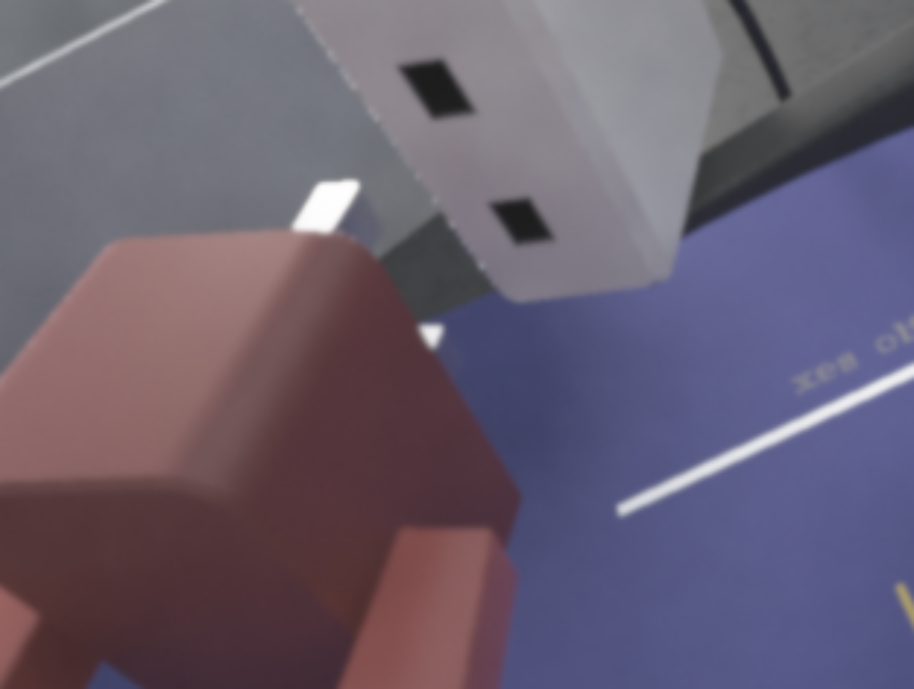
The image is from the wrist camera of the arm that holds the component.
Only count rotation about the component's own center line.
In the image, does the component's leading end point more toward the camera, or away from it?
Away

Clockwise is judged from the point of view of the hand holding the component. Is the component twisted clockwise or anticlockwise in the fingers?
Anticlockwise
